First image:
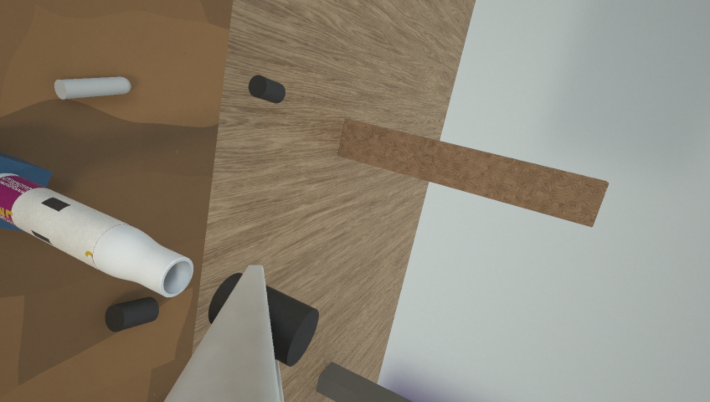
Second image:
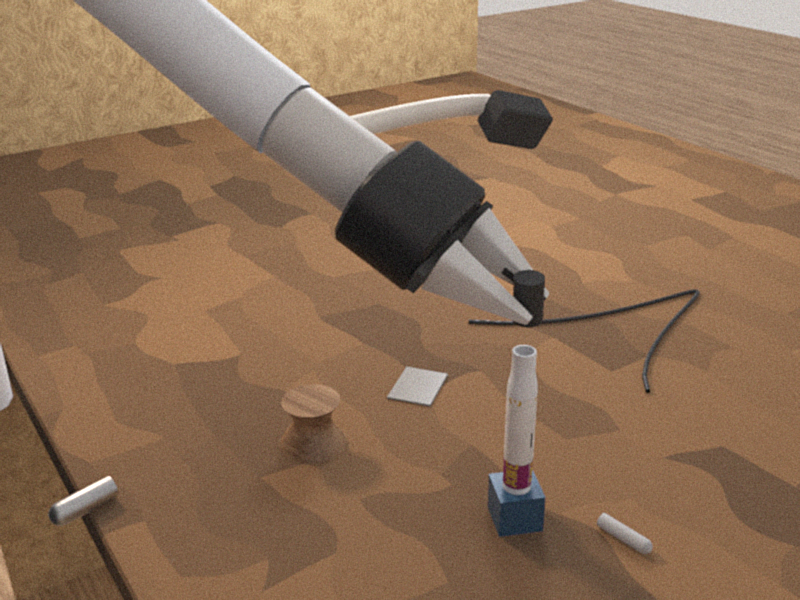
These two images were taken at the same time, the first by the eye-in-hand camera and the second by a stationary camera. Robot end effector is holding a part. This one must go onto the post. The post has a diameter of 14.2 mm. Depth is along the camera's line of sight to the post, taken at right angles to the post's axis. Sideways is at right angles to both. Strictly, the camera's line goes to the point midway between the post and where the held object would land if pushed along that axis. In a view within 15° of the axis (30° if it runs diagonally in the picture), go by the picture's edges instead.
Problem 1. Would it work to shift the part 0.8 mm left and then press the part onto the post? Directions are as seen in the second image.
No. Swing the part's rear end 4 deg away from the camera, pivoting on its leading end. Then make that move, and slide it straight on.
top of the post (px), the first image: (177, 277)
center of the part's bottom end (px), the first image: (227, 298)
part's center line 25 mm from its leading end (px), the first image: (294, 332)
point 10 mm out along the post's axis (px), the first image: (200, 288)
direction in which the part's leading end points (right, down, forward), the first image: [-0.89, -0.33, 0.31]
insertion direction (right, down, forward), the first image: [-0.89, -0.28, 0.37]
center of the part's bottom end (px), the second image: (527, 319)
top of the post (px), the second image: (524, 350)
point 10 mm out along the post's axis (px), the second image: (525, 336)
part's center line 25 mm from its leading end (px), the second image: (529, 282)
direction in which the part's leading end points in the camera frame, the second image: [0.04, 0.85, 0.52]
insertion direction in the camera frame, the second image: [0.01, 0.89, 0.46]
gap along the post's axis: 20.9 mm
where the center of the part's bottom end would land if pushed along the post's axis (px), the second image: (525, 350)
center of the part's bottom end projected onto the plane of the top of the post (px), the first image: (179, 275)
